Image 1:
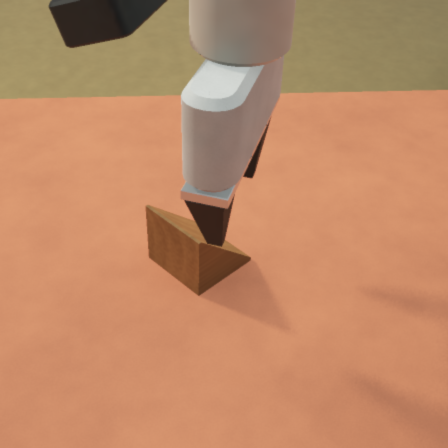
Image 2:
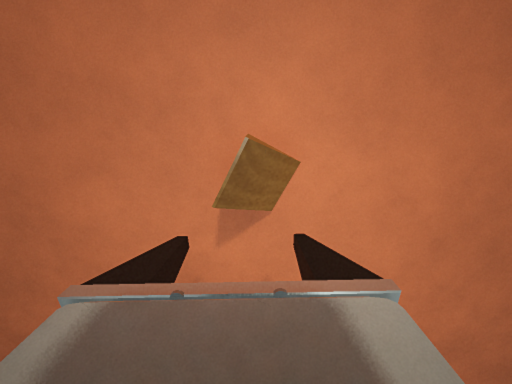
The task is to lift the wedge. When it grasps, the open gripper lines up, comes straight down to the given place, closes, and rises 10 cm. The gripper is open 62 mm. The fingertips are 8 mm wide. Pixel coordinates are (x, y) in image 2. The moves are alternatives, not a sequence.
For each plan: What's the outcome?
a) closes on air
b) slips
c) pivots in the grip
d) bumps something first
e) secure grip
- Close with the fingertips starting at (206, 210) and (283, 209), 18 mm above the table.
b
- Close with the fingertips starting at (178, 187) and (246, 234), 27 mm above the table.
a
